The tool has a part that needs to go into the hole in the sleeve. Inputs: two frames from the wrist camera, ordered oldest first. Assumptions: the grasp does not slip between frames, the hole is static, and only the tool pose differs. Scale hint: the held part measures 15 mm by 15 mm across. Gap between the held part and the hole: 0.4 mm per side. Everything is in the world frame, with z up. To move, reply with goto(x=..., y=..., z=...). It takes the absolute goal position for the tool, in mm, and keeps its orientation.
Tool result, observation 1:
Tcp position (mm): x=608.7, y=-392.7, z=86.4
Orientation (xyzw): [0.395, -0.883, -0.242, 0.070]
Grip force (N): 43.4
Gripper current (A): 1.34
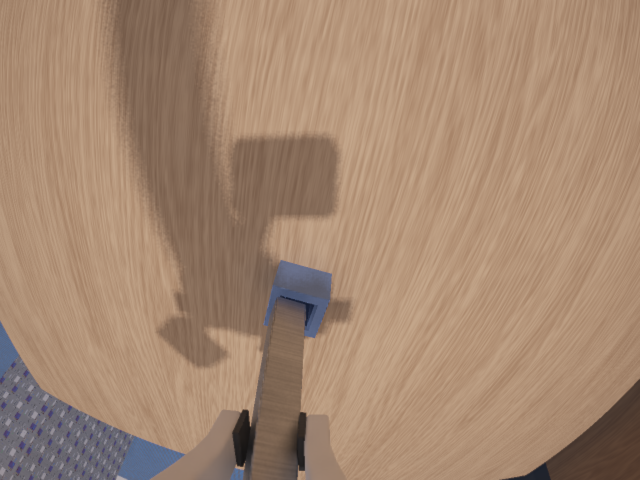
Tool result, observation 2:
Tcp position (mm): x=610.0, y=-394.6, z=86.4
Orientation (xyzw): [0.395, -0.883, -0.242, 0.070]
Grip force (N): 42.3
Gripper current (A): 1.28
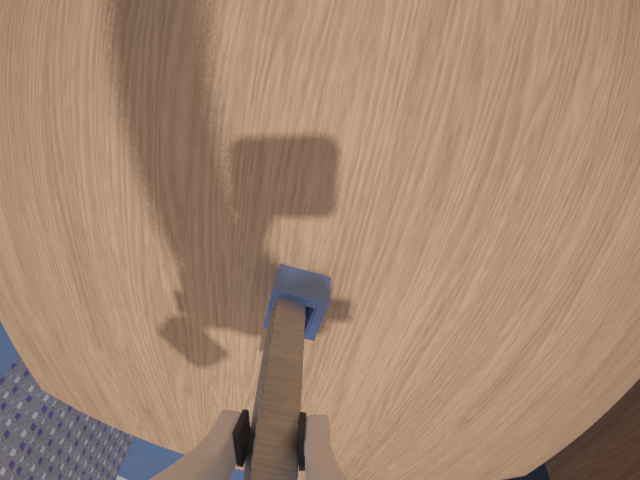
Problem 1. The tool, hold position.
goto(x=610.0, y=-394.6, z=86.4)

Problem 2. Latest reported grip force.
42.3 N

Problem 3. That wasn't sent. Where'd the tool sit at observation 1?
x=608.7, y=-392.7, z=86.4

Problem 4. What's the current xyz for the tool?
x=610.0, y=-394.6, z=86.4
